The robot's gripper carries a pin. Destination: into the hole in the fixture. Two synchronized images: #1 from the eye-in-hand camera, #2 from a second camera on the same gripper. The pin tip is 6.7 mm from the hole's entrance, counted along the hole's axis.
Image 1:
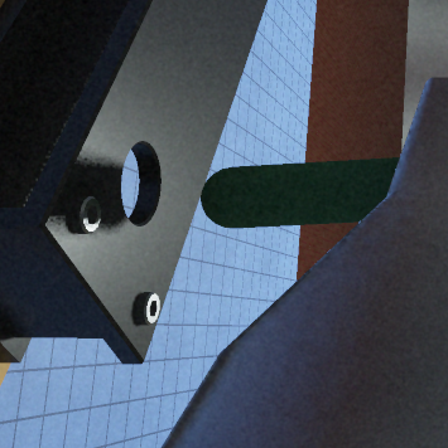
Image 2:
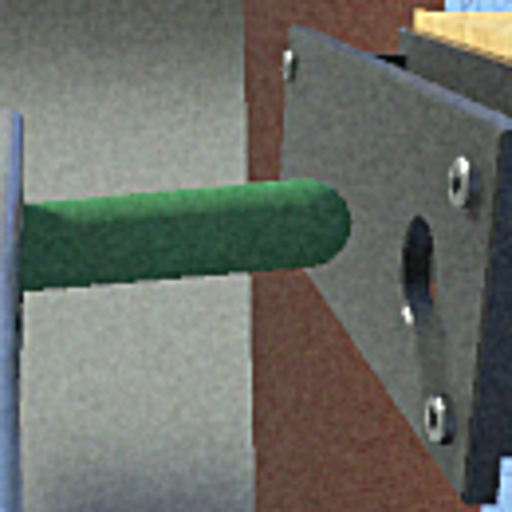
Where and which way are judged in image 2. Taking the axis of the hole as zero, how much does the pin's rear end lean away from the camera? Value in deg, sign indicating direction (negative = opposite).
+1
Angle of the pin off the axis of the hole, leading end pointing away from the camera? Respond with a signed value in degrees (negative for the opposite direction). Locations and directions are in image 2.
-1
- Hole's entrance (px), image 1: (142, 183)
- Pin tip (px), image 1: (204, 199)
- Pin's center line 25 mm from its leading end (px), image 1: (379, 189)
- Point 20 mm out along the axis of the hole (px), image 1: (290, 185)
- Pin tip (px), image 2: (349, 219)
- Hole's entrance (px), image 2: (417, 274)
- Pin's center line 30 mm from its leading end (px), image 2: (41, 246)
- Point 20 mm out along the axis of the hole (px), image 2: (210, 269)
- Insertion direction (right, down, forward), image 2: [1.00, 0.02, -0.02]
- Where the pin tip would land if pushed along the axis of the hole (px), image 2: (418, 221)
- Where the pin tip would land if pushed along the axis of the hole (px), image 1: (157, 198)
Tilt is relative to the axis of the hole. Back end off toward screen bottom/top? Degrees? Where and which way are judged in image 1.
Toward screen top, 4°
